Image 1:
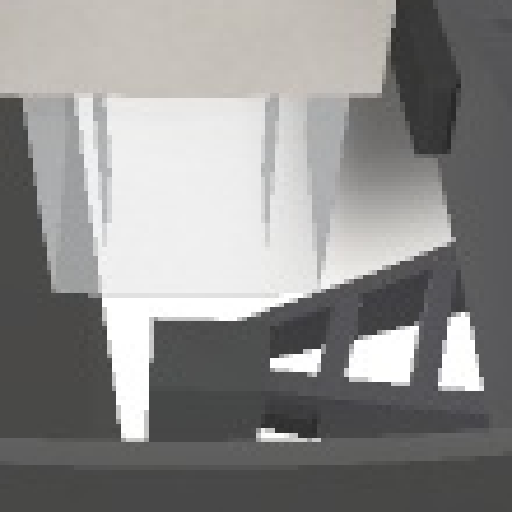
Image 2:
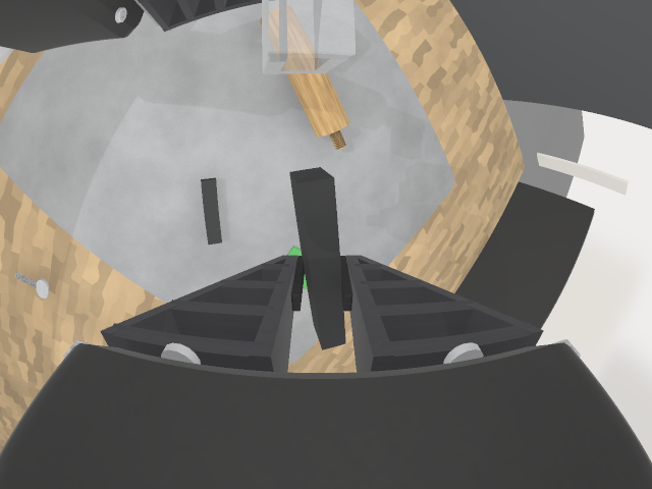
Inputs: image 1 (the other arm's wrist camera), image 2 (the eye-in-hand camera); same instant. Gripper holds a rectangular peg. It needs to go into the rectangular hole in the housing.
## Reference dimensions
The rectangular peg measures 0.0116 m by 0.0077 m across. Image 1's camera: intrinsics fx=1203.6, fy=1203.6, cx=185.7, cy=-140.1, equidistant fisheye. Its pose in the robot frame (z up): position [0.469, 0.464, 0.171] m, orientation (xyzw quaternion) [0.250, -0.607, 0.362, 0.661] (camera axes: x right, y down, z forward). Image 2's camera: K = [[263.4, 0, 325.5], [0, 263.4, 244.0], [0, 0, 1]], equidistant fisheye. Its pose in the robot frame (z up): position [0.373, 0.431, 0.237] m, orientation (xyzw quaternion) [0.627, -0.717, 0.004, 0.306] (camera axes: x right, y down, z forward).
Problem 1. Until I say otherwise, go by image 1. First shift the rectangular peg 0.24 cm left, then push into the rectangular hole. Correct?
No. Tilt the rectangular peg's rear end 2.6° right and 4.4° towards the camera, pivoting on its tip. Then make that move, and guide it straight in.

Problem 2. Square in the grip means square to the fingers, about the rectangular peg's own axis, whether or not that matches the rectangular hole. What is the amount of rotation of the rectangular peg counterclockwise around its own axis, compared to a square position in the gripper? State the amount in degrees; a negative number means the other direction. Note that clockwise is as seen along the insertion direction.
-14.5
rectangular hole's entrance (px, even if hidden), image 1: (186, 212)
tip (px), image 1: (210, 354)
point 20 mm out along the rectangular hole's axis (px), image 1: (186, 331)
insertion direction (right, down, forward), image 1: [0.00, -0.78, -0.62]
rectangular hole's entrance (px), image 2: (303, 64)
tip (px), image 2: (310, 174)
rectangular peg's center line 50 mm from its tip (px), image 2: (328, 331)
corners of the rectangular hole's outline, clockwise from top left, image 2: (287, 57), (330, 58), (315, 70), (280, 71)
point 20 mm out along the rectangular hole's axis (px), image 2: (306, 151)
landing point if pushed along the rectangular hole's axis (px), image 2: (305, 62)
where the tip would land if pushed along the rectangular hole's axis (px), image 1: (215, 210)

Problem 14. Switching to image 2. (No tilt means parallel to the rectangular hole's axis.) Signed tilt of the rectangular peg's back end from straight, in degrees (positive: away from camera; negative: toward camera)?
+3.4°

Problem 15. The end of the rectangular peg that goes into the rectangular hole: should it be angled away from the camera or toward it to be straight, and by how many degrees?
Away from the camera, 3.4°
